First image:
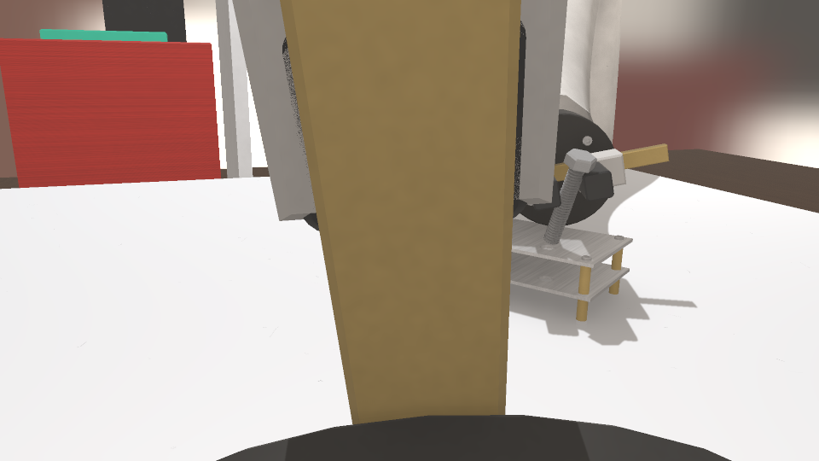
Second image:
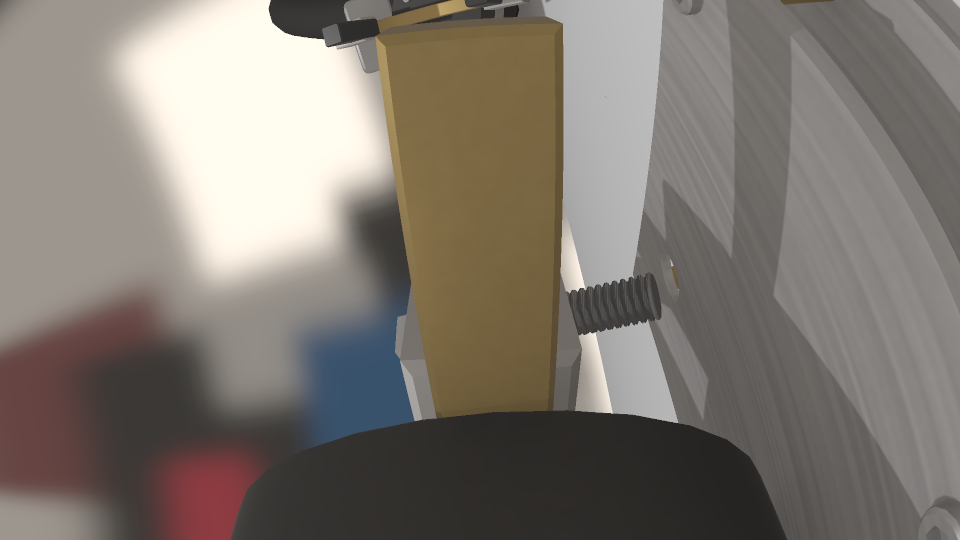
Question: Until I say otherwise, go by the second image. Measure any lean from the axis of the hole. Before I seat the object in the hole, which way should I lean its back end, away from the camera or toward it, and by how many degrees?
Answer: Toward the camera, by 21 degrees.
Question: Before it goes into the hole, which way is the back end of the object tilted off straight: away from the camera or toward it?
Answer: The back end is tilted 21° away from the camera.
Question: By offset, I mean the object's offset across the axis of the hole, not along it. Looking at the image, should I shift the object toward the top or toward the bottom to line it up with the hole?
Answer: Shift it toward the top of the image.
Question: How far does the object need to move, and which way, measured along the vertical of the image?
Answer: 2.4 mm toward the top
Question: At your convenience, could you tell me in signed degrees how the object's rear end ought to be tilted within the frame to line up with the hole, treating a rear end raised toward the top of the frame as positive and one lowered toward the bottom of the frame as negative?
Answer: -3°
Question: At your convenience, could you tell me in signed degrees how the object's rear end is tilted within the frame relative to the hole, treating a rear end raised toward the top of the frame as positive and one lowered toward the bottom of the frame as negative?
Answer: +3°
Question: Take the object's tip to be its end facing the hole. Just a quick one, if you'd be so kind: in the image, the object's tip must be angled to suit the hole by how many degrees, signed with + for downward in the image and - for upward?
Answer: -3°
